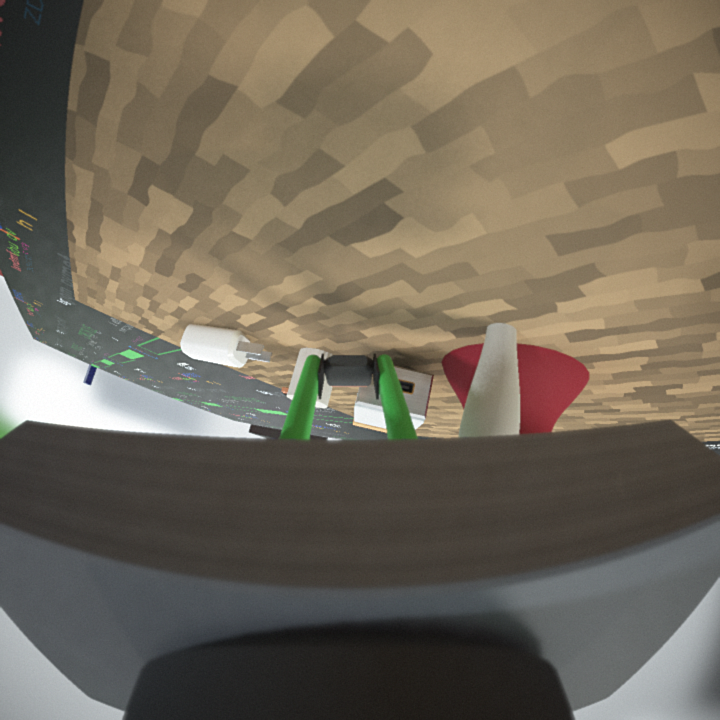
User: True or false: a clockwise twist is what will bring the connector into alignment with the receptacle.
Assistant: True
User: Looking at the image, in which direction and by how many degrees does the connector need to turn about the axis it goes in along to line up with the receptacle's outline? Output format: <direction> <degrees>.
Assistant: clockwise 14
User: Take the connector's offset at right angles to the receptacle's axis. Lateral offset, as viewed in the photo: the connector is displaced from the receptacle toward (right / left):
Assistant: Left
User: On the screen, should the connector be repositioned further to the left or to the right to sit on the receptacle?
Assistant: It should be repositioned further to the right.
